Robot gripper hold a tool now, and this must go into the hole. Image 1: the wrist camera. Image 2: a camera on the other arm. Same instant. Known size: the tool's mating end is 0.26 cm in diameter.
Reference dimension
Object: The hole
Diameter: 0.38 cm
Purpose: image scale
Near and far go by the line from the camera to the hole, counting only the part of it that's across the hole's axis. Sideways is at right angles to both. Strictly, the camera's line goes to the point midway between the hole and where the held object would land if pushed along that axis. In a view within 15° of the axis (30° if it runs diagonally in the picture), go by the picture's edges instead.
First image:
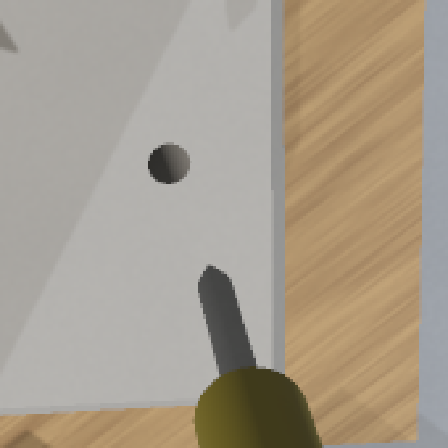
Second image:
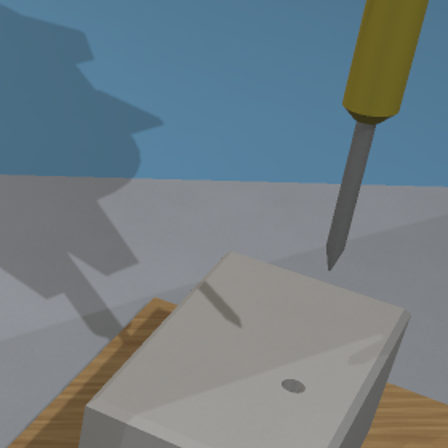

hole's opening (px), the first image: (169, 164)
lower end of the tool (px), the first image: (209, 266)
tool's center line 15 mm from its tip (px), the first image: (231, 347)
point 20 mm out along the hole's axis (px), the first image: (200, 245)
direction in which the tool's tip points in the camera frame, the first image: [0.03, -0.29, 0.96]
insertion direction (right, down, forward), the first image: [-0.01, -0.28, 0.96]
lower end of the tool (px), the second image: (329, 270)
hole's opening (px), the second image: (293, 386)
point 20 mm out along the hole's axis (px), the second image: (324, 282)
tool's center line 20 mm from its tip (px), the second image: (360, 147)
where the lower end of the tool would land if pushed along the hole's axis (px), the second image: (293, 388)
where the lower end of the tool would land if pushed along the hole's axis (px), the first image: (172, 171)
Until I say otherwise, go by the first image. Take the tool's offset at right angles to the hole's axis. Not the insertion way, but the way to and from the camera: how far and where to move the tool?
1 mm closer to the camera
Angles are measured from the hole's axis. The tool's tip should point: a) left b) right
a
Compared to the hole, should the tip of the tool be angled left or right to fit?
Left.
